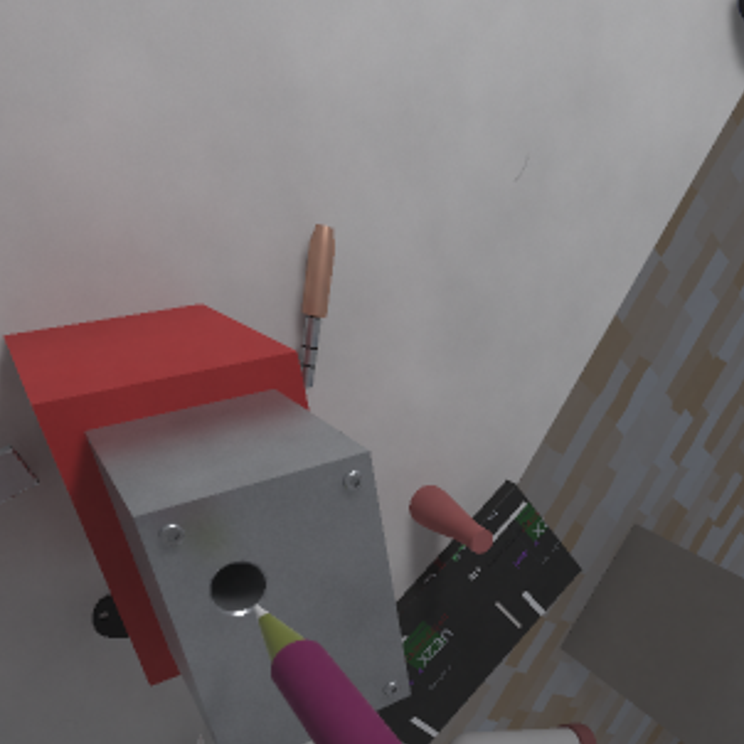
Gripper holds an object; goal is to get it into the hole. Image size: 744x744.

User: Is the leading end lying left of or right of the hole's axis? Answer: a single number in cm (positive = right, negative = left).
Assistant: 0.06
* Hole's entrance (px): (239, 588)
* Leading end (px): (256, 607)
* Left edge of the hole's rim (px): (211, 596)
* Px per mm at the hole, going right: 4.7
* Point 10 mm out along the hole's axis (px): (253, 608)
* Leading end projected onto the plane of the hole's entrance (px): (241, 587)
